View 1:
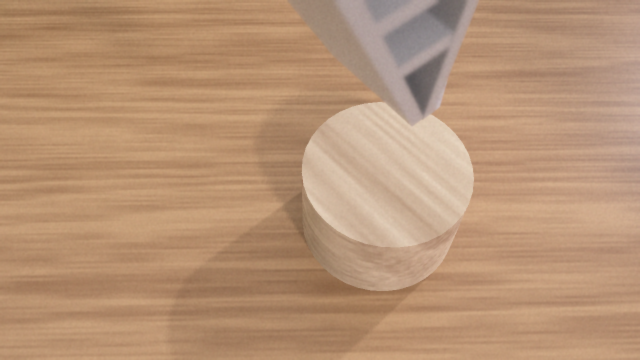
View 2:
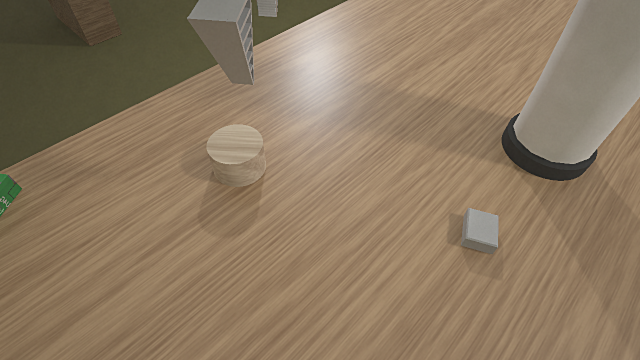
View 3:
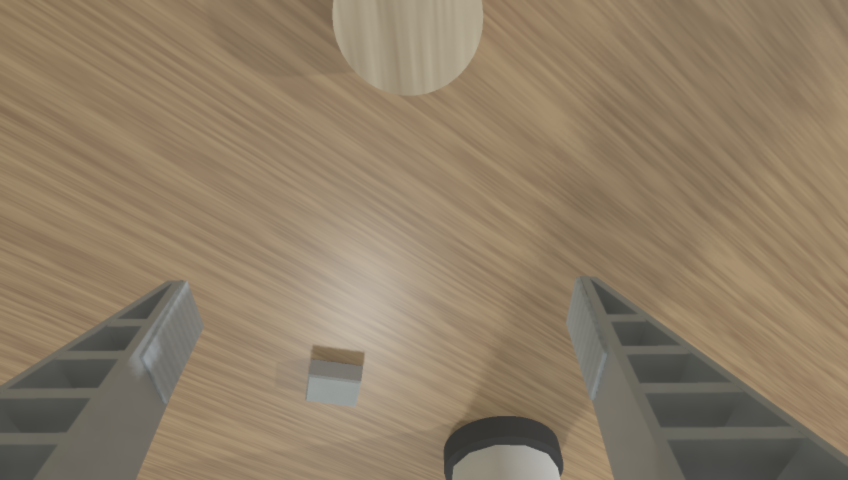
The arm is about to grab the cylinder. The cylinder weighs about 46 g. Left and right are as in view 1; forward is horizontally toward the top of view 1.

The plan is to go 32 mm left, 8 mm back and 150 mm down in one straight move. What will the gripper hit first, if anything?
The cylinder
